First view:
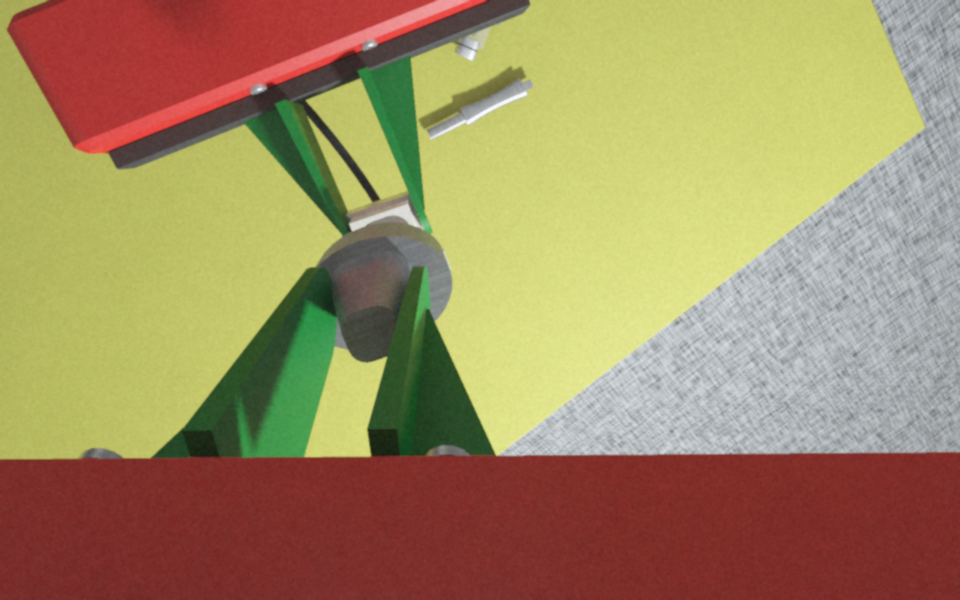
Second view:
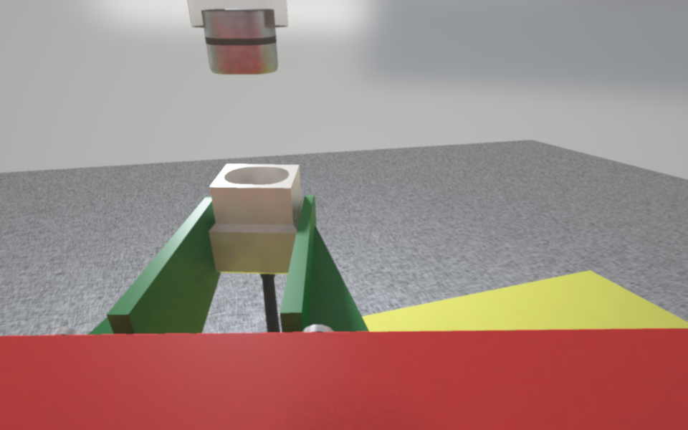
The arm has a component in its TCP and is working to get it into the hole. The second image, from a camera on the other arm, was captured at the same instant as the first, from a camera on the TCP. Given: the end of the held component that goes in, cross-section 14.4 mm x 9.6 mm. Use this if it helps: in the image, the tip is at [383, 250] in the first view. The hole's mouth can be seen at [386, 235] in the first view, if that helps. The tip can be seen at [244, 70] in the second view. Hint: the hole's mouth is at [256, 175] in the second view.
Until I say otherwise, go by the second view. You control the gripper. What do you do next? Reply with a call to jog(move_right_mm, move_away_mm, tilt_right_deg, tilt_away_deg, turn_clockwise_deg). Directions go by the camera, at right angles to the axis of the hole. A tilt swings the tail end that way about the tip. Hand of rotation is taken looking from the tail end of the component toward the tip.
jog(0.1, 0.3, 0, 0, 0)
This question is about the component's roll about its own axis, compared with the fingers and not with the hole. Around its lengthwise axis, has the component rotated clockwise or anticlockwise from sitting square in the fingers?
Anticlockwise
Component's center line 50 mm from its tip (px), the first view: [376, 304]
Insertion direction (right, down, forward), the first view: [-0.13, -0.28, 0.95]
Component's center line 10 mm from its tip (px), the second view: [239, 18]
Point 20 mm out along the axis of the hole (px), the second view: [247, 90]
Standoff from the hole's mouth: 2.43 cm
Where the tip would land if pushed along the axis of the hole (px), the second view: [256, 175]
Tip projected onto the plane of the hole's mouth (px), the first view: [385, 234]
